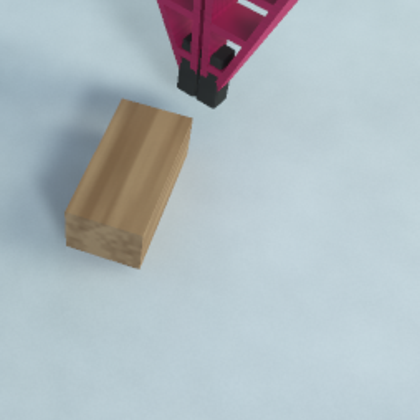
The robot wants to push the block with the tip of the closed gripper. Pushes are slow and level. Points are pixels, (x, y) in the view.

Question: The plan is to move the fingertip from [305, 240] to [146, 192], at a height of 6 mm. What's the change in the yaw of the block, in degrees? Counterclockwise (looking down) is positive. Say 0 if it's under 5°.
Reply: 0

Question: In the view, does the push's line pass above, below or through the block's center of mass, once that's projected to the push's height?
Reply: Through it

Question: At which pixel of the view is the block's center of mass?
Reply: [130, 181]

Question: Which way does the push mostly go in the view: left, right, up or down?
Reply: left
